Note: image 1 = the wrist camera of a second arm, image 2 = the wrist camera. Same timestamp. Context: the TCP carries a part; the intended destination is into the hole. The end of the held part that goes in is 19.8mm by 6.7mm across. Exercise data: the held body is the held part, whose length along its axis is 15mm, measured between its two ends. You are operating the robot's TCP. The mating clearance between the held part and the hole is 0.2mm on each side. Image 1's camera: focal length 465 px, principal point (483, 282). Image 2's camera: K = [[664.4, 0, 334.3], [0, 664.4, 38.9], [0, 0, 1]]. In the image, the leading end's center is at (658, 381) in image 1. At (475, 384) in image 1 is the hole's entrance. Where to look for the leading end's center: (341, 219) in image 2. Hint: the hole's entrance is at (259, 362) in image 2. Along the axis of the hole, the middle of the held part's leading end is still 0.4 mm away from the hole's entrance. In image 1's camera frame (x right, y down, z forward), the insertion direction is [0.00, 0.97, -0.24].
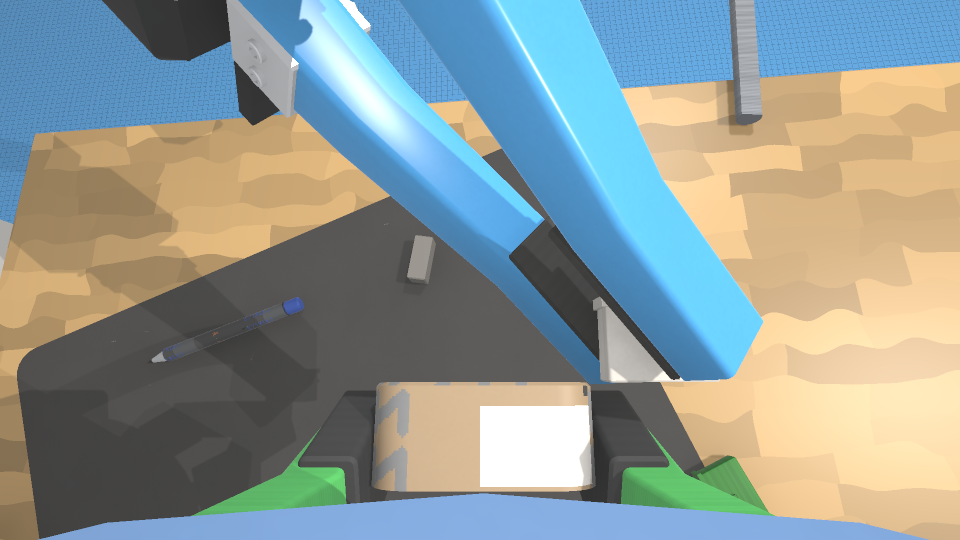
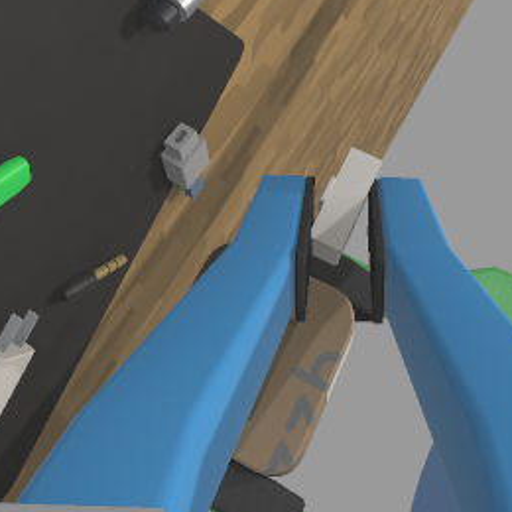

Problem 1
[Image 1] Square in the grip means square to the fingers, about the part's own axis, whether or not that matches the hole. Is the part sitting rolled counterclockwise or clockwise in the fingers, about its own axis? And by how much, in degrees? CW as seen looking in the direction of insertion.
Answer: clockwise, 24°

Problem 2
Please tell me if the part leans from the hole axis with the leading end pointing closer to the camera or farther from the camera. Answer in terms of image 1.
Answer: farther

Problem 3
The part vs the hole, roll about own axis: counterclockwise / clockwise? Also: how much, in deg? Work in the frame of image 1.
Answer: counterclockwise, 1°

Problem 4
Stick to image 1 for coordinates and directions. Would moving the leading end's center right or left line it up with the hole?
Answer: left

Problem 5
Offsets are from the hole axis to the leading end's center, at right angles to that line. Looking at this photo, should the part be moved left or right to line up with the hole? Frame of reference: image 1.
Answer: It should be moved left.
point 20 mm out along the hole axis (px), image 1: (475, 280)
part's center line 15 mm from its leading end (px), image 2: (346, 197)
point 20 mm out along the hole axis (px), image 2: (248, 343)
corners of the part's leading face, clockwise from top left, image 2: (346, 176), (372, 188), (336, 266), (308, 253)
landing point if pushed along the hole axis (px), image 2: (341, 220)
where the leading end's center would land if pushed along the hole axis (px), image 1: (658, 383)

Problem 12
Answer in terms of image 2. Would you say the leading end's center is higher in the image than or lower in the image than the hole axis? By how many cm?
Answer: higher, 2.92 cm

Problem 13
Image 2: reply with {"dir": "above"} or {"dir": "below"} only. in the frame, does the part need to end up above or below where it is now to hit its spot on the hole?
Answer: {"dir": "below"}
